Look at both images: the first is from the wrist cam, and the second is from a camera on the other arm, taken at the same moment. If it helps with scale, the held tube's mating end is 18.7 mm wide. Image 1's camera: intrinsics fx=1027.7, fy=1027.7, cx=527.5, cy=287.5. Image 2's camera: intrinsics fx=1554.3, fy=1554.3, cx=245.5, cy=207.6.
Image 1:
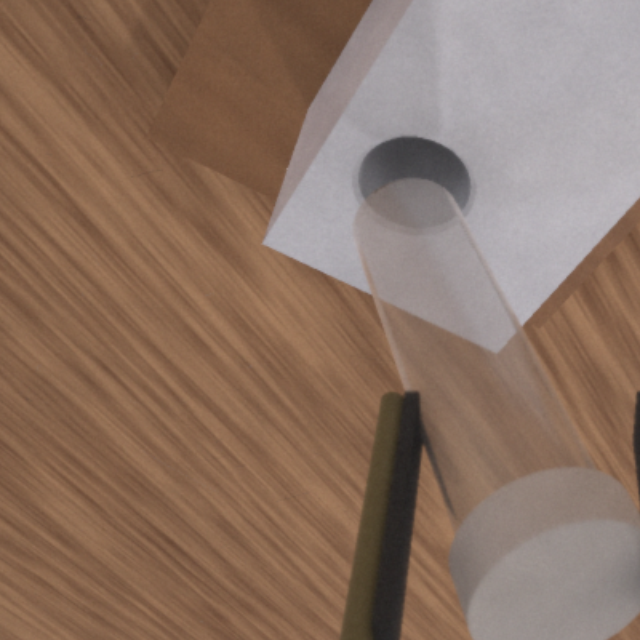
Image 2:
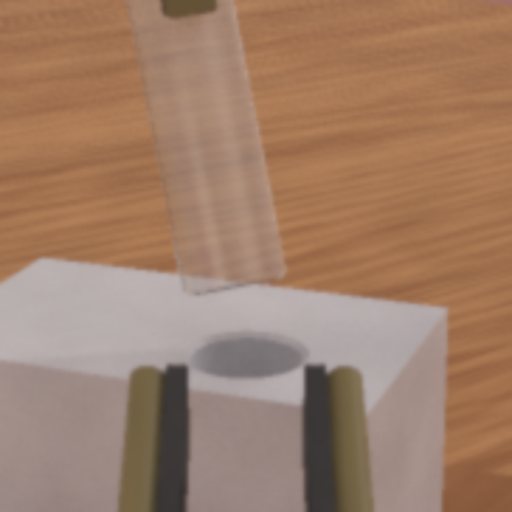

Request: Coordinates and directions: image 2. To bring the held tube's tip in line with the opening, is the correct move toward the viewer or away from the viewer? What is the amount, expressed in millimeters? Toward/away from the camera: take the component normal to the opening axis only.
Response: 0.2 mm away

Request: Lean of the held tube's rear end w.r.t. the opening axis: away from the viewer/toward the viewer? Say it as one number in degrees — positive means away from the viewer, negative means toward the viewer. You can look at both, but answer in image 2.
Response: 18

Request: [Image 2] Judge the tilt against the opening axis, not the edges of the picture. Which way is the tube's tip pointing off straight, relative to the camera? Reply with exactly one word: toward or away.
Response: toward

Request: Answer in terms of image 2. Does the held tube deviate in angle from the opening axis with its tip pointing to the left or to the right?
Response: Right

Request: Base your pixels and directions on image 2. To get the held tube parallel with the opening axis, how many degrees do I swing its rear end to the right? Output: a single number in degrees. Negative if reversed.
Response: 10

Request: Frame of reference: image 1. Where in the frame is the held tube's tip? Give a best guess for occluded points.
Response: (405, 224)

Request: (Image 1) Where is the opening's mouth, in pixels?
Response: (414, 187)

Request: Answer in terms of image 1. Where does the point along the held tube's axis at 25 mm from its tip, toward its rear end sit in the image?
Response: (441, 305)

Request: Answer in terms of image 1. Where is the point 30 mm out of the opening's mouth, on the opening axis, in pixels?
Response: (393, 298)

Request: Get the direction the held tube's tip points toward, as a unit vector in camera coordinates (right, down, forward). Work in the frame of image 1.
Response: [-0.31, -0.54, 0.78]

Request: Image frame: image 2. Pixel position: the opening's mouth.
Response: (246, 354)

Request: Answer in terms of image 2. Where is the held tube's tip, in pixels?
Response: (235, 286)

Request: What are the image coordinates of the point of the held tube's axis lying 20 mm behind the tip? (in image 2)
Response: (214, 176)

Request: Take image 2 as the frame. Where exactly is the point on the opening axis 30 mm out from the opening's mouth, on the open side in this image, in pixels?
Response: (244, 194)

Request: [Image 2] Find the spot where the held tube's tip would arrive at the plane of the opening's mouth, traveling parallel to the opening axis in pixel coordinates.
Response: (236, 354)

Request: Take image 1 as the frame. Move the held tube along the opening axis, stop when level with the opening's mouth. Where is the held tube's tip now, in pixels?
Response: (414, 179)

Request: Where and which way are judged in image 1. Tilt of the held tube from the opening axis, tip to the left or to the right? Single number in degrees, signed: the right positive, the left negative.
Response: -17

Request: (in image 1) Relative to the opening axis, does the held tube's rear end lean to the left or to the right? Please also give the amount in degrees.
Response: 17° right
